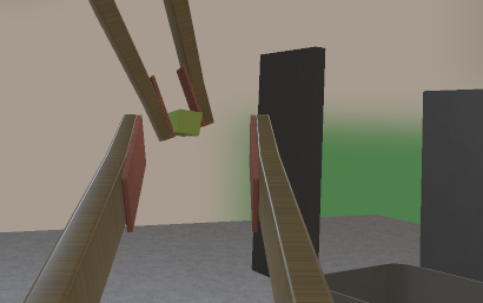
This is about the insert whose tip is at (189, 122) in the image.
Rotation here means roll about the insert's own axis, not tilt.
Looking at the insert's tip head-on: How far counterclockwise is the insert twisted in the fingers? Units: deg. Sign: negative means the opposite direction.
-29

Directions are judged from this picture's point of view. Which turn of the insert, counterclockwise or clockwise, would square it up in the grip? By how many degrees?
Counterclockwise, 29°

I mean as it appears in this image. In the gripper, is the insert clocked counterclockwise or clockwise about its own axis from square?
Clockwise

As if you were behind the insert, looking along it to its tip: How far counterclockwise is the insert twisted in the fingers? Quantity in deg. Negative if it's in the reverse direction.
29
